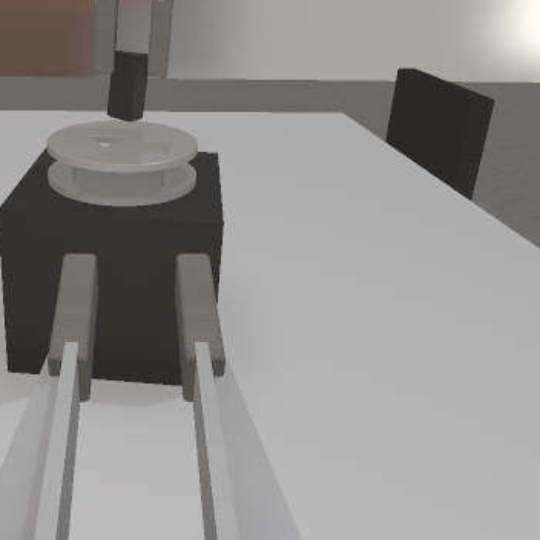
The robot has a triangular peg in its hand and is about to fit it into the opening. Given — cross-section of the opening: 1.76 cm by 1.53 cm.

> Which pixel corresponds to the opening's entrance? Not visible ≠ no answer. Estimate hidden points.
(106, 139)
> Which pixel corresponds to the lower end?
(126, 119)
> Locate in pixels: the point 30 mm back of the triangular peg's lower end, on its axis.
(134, 52)
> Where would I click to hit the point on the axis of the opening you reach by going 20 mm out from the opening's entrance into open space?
(107, 96)
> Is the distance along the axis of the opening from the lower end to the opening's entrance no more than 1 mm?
No
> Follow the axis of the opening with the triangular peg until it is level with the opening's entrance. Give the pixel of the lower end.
(126, 136)
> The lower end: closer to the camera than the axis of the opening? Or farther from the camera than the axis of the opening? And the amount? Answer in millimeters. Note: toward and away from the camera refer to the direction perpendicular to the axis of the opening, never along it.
Unclear from this view: probably between 1.0 mm closer and 10.0 mm farther. I'd look again from closer, or from another side.
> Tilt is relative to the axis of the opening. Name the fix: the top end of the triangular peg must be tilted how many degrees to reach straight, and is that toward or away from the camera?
8 degrees toward the camera
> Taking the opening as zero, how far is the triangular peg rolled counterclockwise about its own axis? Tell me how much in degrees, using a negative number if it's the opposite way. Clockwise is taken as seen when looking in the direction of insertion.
17
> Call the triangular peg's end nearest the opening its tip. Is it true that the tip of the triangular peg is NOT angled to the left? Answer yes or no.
no
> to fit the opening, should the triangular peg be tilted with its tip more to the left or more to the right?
right
